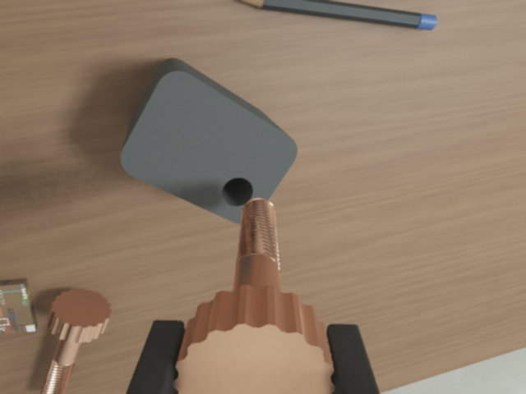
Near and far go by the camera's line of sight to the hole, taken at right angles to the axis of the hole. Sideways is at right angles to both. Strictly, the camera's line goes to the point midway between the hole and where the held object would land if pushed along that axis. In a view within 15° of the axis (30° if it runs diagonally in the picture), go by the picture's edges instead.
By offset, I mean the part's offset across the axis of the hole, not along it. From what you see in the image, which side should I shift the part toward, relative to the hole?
The left
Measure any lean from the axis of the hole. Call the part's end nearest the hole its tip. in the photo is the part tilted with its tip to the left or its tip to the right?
right
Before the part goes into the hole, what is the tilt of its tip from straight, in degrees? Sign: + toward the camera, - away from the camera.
-7°
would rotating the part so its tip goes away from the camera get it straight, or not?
no
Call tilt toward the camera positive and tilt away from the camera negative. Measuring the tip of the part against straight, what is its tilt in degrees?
-7°
